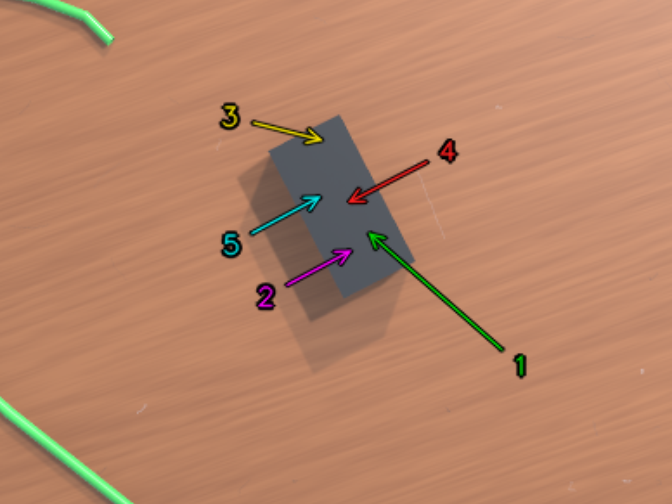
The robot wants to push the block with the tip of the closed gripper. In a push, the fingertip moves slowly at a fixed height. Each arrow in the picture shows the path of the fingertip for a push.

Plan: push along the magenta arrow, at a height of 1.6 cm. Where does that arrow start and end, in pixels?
From [287, 285] to [349, 251]

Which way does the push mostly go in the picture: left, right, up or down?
right

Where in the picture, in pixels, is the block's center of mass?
[341, 206]

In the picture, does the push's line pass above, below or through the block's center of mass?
Below it

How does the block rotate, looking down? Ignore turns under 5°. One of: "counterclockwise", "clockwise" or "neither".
counterclockwise
